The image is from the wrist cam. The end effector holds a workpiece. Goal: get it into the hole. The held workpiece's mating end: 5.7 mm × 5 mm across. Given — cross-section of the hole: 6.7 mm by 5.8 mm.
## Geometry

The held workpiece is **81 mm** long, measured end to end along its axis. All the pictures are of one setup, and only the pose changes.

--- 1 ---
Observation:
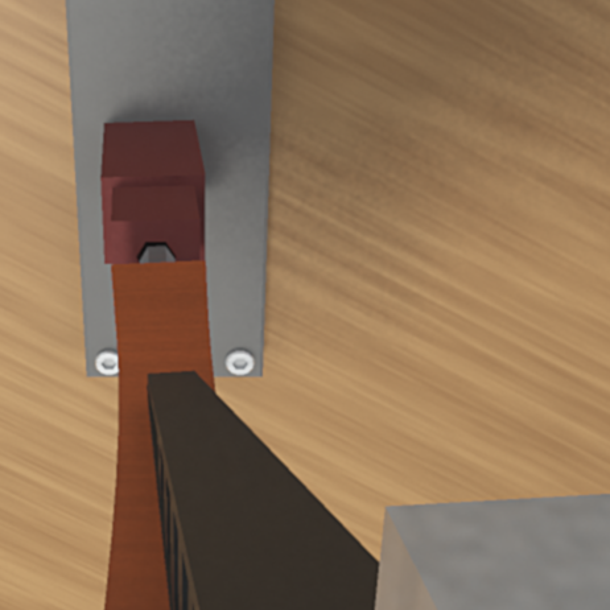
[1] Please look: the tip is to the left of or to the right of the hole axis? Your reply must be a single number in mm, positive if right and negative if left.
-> 0.2
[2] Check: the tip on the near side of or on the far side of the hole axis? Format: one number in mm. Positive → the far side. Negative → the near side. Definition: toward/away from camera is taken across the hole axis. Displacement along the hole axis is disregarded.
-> 0.3
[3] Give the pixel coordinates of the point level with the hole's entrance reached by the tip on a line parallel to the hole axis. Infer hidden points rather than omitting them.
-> x=157, y=258

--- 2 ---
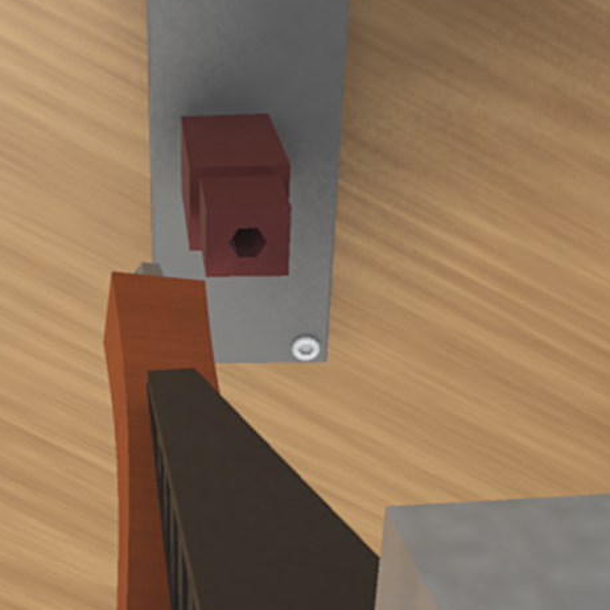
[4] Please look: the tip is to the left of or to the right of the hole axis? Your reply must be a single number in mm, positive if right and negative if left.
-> -17.5
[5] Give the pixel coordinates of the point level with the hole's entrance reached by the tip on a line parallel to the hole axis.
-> x=147, y=249

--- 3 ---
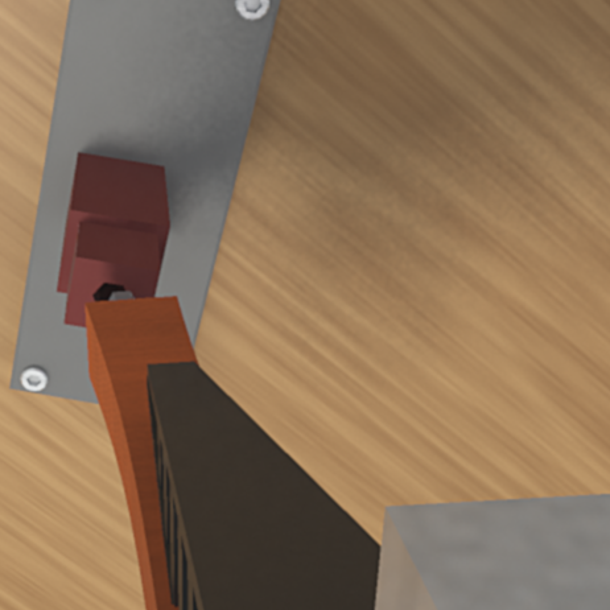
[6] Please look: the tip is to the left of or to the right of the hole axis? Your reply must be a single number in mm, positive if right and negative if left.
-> 1.9
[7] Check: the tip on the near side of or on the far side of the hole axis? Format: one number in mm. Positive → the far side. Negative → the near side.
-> 0.1
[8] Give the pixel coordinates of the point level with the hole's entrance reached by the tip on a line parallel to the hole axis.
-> x=122, y=298

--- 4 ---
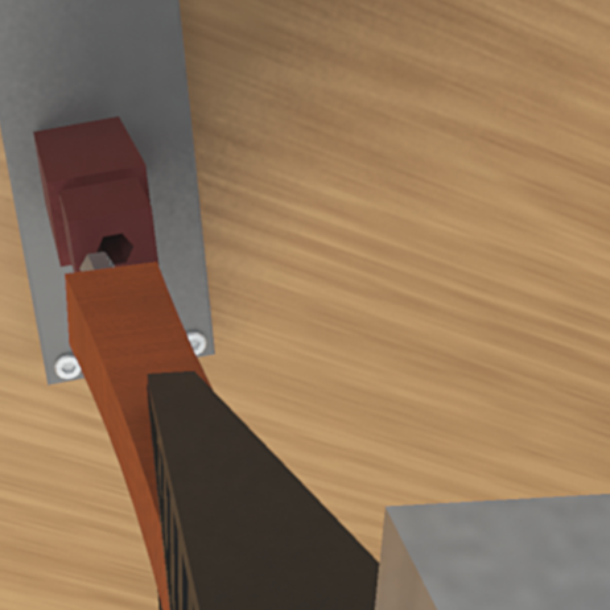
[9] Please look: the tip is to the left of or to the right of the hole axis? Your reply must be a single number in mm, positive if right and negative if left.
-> -3.9
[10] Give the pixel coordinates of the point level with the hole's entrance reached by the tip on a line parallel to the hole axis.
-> x=92, y=254

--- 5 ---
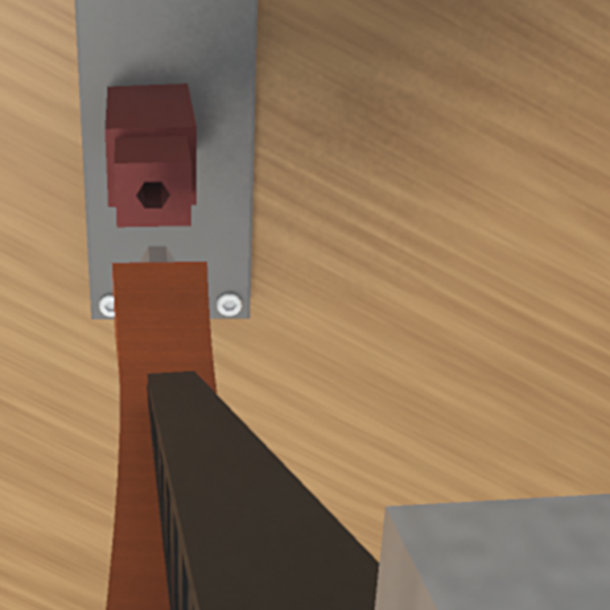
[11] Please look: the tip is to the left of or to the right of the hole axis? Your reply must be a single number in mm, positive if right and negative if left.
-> 0.0
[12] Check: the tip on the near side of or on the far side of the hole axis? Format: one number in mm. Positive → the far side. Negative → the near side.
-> 0.0
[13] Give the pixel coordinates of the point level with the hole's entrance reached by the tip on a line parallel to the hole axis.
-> x=153, y=195

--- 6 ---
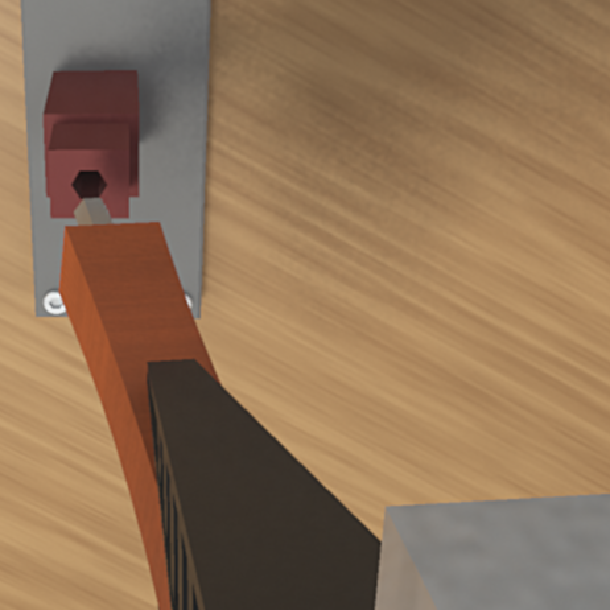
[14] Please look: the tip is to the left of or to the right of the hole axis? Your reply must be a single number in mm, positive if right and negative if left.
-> 0.6
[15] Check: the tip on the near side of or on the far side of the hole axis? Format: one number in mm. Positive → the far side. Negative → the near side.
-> -3.2
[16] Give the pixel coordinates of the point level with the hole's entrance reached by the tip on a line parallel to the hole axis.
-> x=93, y=169

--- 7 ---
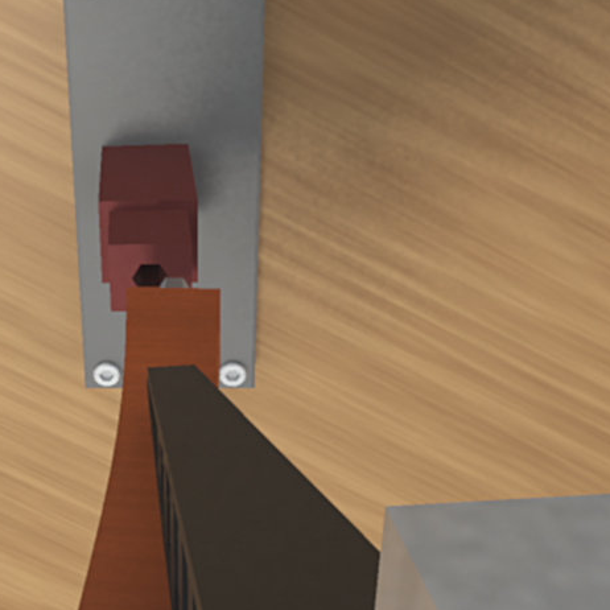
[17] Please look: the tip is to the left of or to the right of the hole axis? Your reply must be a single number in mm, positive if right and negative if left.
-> 4.0
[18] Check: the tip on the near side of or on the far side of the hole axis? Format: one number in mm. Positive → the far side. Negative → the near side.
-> -1.2
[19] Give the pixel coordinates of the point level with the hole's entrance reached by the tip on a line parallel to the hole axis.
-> x=172, y=271

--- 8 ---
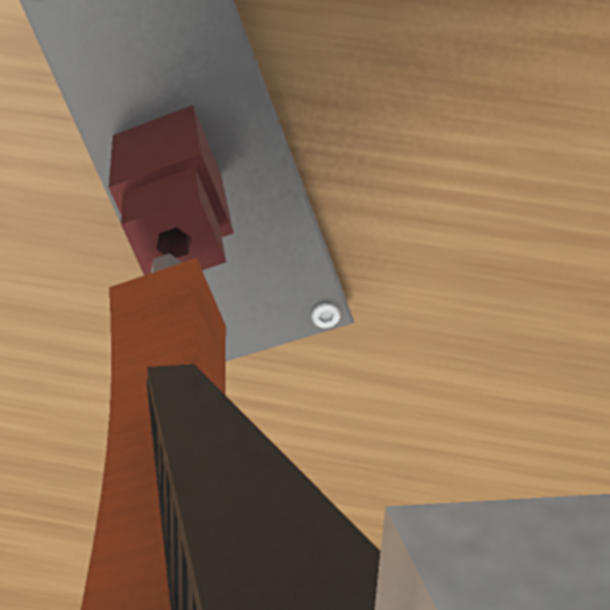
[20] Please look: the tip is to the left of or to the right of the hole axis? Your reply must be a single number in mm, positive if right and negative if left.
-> -1.4
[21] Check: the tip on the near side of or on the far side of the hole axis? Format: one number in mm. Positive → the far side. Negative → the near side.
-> 0.1
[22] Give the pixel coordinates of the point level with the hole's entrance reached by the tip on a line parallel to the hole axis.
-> x=165, y=244
